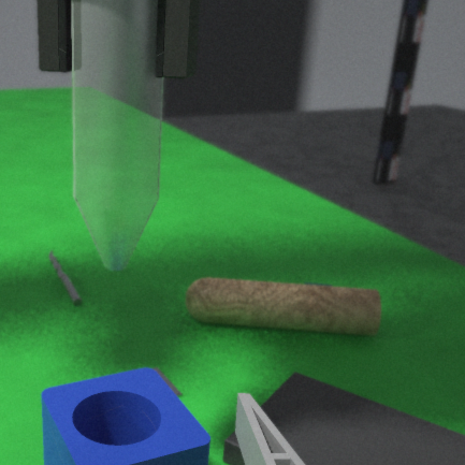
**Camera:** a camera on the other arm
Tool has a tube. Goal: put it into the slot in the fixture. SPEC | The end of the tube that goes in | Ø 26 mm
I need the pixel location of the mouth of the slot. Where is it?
(116, 416)
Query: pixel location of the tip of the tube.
(115, 266)
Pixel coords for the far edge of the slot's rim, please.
(117, 390)
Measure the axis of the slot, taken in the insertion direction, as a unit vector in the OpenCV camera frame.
[-0.01, 0.93, 0.38]
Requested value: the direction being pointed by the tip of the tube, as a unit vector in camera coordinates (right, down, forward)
[-0.01, 0.93, 0.38]
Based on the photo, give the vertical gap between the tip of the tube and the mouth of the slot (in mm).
41.1
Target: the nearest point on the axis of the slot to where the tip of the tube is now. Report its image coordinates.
(118, 297)
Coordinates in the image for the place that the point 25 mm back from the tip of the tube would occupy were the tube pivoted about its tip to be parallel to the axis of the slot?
(116, 191)
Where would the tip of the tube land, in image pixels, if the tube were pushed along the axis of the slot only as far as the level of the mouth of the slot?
(114, 376)
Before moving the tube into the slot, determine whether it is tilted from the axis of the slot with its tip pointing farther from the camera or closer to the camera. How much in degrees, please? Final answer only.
0 degrees
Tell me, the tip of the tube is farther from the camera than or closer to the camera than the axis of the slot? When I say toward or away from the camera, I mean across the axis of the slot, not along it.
farther
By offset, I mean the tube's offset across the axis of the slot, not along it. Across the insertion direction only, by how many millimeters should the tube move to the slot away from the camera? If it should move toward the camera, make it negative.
-22.4 mm
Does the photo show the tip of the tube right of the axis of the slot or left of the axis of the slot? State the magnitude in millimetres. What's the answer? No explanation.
1.1 mm left
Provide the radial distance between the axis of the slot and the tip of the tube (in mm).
22.4
